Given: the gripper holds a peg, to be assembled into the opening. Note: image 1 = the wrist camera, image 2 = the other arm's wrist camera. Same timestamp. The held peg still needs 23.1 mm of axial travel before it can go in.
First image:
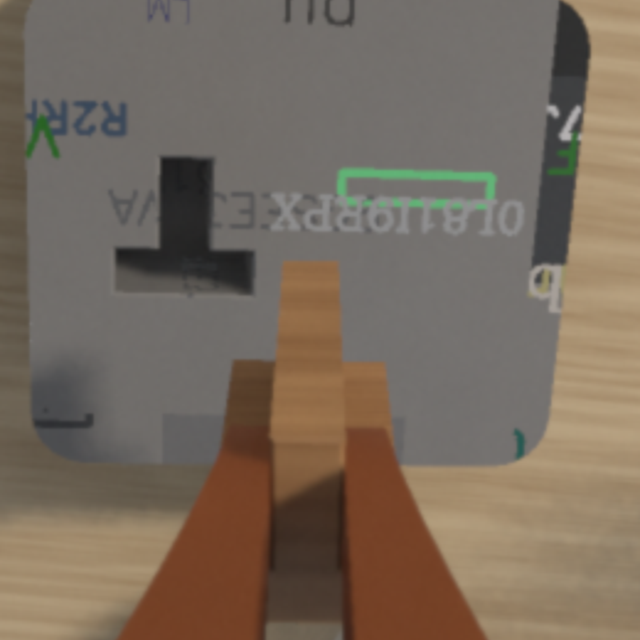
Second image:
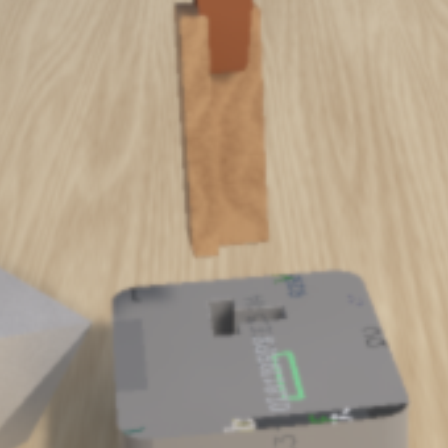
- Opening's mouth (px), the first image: (184, 227)
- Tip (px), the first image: (309, 333)
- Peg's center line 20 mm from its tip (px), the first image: (308, 407)
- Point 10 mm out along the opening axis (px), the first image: (186, 253)
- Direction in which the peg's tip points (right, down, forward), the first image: [-0.02, -0.39, 0.92]
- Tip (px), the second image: (228, 241)
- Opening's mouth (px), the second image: (247, 314)
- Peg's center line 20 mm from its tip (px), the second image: (223, 142)
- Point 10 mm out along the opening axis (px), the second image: (245, 272)
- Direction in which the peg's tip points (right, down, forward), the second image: [0.02, 0.94, 0.35]
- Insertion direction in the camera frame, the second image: [0.01, 0.90, 0.44]
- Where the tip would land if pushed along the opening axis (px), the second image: (233, 344)
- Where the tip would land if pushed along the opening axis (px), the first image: (290, 266)
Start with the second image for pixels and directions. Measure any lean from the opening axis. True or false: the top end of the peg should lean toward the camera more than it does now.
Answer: True
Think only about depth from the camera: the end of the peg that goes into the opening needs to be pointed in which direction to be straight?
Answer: Away from the camera
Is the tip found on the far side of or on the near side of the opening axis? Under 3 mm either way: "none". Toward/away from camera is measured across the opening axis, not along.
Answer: Near side
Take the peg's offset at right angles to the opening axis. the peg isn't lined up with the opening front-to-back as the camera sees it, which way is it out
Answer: forward, toward the camera
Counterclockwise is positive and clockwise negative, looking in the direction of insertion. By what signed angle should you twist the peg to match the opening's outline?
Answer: -2°
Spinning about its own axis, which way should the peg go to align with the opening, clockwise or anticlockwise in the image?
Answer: It should go clockwise.
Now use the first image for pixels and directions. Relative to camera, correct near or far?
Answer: Near
